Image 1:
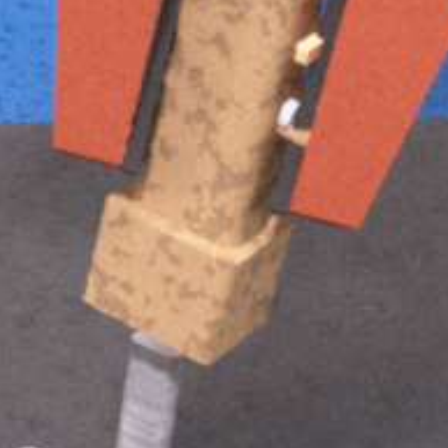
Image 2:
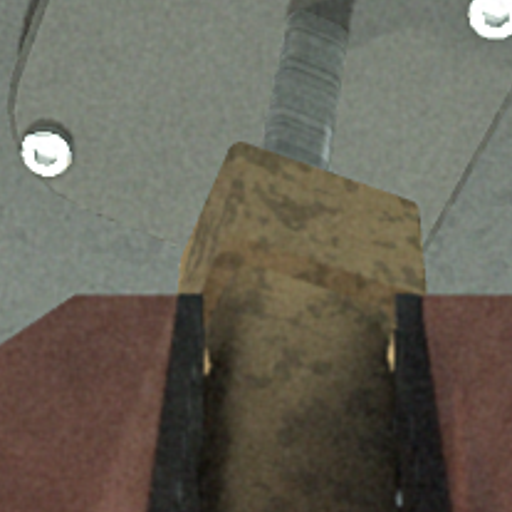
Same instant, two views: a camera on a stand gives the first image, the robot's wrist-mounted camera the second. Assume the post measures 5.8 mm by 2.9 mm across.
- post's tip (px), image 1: x=159, y=343
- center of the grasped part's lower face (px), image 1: x=175, y=311
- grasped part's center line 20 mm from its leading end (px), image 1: x=218, y=138
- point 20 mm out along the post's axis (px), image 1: x=185, y=166
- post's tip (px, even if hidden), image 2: x=288, y=197
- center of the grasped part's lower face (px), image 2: x=298, y=233
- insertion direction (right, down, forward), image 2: [0.08, -0.58, 0.81]
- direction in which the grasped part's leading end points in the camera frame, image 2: [0.00, -0.62, 0.79]
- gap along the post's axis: 4.3 mm
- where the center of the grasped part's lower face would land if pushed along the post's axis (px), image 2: x=303, y=203
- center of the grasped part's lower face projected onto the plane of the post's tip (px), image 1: x=169, y=348
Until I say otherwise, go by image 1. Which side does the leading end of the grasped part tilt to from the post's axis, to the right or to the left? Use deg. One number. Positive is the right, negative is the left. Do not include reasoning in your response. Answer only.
-4.5
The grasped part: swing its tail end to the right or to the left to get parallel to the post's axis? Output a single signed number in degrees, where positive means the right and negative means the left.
-4.5
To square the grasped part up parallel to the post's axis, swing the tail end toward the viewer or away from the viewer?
away
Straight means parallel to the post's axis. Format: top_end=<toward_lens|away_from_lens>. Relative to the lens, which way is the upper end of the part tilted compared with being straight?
top_end=toward_lens
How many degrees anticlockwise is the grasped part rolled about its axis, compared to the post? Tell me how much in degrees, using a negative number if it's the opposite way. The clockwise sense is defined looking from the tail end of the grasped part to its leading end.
0.8
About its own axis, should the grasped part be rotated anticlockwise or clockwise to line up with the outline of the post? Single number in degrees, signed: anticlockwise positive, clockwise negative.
-0.8
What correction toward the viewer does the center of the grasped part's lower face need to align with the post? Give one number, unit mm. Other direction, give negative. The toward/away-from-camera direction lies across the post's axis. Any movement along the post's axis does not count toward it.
-0.6
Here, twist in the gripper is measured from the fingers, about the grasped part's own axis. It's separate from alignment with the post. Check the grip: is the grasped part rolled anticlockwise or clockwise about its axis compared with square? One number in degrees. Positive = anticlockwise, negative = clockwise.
-22.1
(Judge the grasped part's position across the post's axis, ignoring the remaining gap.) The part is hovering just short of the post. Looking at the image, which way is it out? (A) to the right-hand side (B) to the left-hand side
A
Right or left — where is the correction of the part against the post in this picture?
Left
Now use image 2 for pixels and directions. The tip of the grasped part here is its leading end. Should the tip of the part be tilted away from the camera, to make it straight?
Yes
